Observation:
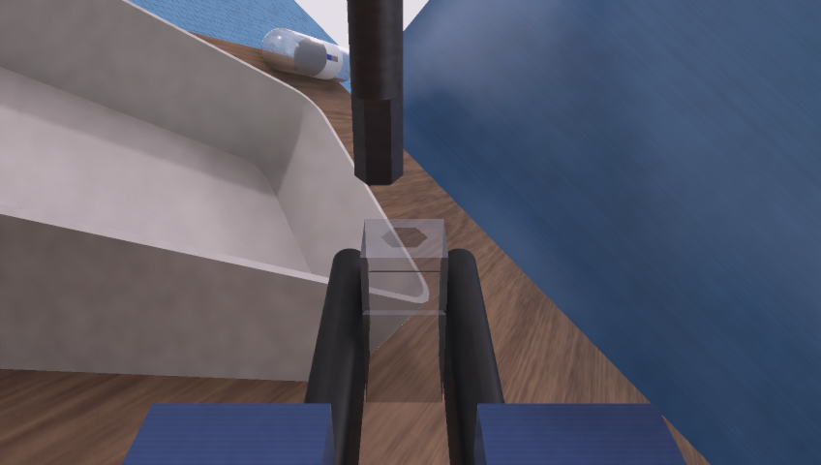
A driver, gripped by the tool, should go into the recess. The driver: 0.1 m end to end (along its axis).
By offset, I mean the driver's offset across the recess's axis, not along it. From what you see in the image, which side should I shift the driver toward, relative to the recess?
The right
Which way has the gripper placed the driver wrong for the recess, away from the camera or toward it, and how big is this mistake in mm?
Toward the camera, 2 mm.
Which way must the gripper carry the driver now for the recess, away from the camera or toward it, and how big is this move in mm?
Away from the camera, 2 mm.
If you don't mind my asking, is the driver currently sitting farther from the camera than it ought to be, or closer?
closer
